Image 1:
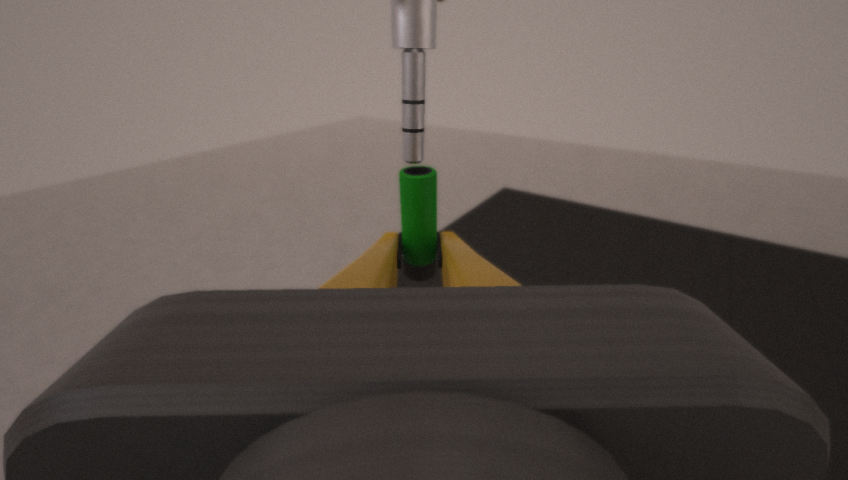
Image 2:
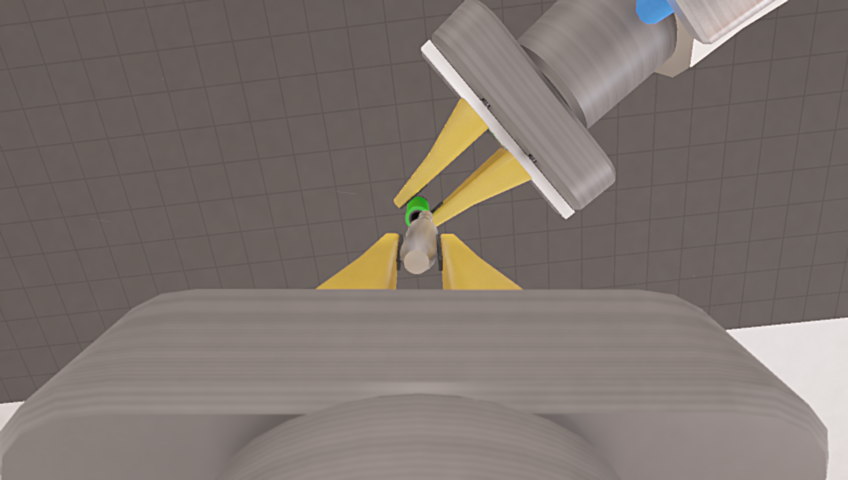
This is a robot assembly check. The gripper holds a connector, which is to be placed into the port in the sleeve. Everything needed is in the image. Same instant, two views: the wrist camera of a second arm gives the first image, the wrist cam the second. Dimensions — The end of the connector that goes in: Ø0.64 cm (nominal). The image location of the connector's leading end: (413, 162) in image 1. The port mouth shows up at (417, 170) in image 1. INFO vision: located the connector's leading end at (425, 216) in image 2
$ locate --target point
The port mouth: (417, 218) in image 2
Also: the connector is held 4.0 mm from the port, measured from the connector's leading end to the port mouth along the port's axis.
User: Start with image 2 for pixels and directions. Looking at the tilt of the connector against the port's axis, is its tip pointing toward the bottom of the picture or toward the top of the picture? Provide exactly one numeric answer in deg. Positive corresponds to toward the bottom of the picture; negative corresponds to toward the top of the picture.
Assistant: -1

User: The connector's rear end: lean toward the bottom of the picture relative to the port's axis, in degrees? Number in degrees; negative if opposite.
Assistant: 1

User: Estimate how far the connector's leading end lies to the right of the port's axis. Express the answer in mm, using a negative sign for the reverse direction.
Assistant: 4

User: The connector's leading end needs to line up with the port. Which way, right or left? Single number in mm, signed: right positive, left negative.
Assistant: -4

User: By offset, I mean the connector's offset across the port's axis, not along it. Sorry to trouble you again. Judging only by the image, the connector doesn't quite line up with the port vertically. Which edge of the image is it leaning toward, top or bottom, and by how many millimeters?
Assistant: Top, 2 mm

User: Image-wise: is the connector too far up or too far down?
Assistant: Too far up

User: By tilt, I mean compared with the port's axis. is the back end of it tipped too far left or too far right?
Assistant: left
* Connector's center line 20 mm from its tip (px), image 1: (413, 89)
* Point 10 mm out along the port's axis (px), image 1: (417, 138)
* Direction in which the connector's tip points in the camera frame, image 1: [-0.02, 0.90, 0.43]
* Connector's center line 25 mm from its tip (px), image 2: (423, 229)
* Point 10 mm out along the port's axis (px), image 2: (417, 223)
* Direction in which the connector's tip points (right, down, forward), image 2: [0.05, -0.27, 0.96]
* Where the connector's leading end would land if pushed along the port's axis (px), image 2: (425, 214)
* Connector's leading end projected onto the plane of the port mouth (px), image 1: (413, 175)
